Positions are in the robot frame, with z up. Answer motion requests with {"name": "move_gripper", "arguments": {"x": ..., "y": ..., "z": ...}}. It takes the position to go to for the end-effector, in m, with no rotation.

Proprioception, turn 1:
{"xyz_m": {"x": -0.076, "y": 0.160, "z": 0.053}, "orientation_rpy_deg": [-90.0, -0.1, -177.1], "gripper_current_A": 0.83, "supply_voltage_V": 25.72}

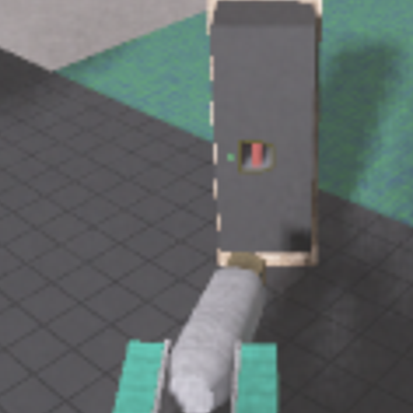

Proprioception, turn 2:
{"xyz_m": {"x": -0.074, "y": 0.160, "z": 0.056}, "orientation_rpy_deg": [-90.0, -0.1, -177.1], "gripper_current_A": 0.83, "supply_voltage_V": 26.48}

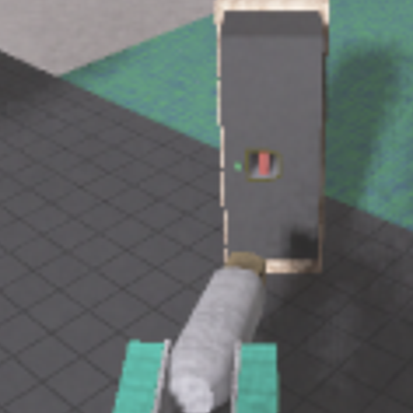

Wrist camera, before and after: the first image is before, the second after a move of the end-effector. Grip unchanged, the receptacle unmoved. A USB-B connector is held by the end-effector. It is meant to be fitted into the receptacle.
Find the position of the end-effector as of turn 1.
{"x": -0.076, "y": 0.160, "z": 0.053}

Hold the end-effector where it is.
{"name": "move_gripper", "arguments": {"x": -0.074, "y": 0.160, "z": 0.056}}
